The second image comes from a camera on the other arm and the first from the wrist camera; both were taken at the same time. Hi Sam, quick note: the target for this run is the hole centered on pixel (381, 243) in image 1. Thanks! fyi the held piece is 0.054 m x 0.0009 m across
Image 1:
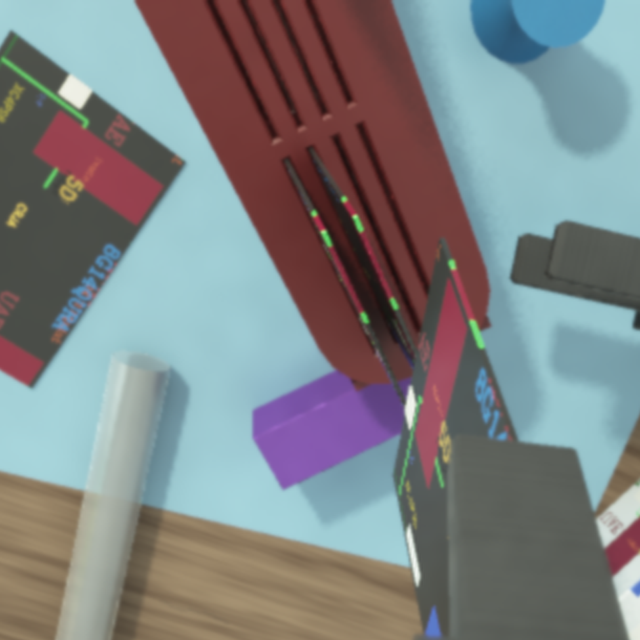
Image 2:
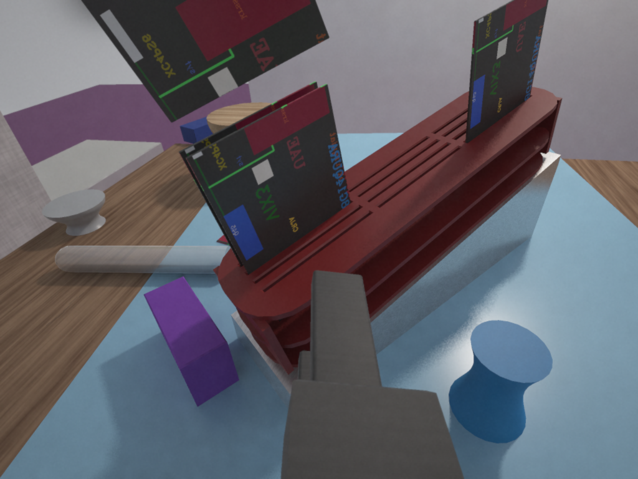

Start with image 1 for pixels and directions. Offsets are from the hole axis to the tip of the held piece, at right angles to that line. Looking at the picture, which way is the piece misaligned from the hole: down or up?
Down
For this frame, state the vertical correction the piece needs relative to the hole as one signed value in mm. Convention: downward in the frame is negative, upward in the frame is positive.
+2.7 mm
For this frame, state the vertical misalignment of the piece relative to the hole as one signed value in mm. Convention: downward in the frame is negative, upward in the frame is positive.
-2.7 mm
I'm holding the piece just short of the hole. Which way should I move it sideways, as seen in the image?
Right.
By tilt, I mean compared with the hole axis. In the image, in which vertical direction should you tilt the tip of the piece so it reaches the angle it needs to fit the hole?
Down
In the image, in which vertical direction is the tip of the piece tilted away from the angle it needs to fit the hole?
Up
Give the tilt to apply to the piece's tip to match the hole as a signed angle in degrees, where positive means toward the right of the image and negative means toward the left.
-5.6°
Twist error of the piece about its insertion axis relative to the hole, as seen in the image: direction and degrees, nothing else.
clockwise 28.8°
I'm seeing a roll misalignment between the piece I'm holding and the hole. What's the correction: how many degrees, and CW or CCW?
28.8° CCW
